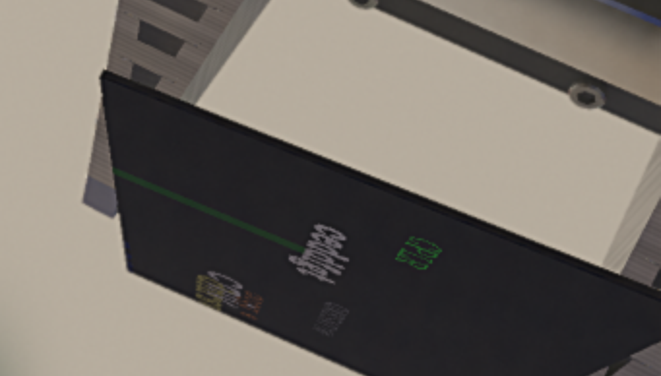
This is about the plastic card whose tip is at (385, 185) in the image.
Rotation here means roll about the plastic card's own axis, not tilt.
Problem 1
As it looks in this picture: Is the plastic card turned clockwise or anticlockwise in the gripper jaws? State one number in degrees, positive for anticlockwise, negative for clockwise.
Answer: 4.3
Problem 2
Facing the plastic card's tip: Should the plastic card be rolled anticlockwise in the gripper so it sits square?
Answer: no
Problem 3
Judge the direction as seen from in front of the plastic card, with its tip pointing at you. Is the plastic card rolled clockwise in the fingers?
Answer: no
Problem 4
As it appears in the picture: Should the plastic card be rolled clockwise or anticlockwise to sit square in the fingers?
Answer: clockwise
